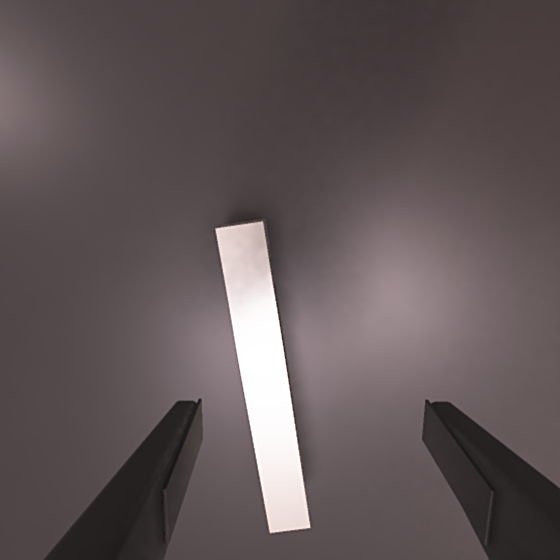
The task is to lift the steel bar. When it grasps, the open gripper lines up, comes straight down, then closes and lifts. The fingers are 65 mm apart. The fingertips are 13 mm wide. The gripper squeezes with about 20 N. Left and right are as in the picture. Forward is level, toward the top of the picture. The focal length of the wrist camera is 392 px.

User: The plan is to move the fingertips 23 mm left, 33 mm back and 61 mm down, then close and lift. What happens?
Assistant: It's held firmly, and lifts cleanly.

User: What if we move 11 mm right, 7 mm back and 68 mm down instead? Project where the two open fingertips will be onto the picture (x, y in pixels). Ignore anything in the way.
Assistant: [254, 353] and [393, 354]

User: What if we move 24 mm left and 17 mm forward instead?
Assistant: [115, 363] and [342, 364]

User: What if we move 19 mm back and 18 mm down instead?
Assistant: [214, 441] and [400, 441]

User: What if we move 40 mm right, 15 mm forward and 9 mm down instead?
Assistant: [337, 357] and [548, 358]
